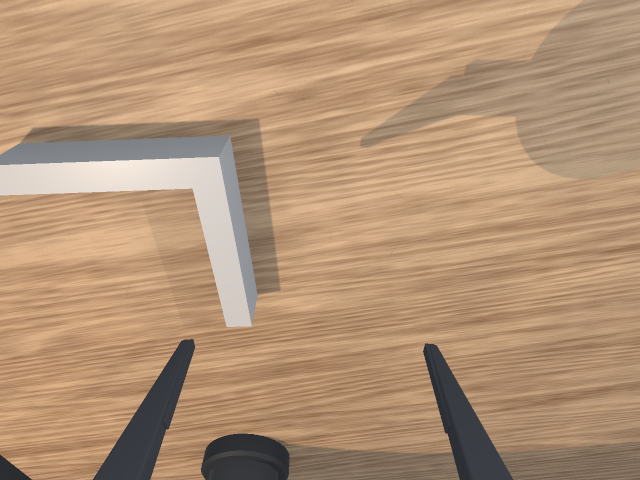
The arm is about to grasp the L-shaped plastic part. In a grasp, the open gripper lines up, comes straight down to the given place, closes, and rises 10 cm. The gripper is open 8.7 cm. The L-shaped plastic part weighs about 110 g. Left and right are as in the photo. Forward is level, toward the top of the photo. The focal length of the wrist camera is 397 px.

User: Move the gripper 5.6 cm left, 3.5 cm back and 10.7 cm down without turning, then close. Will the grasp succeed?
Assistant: Yes.

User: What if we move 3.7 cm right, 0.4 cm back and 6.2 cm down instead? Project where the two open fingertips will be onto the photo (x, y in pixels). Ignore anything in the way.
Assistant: (299, 254) and (467, 257)

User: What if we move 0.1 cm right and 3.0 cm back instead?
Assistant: (210, 391) and (416, 395)

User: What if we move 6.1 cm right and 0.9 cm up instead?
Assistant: (358, 362) and (597, 366)

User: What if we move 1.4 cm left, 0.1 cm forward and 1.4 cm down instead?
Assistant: (169, 314) and (383, 318)

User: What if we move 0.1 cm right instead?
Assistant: (195, 342) and (425, 347)

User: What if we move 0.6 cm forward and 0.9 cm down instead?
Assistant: (197, 315) and (421, 319)

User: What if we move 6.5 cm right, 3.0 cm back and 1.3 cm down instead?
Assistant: (359, 365) and (551, 368)

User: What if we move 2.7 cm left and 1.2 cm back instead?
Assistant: (130, 364) and (350, 367)
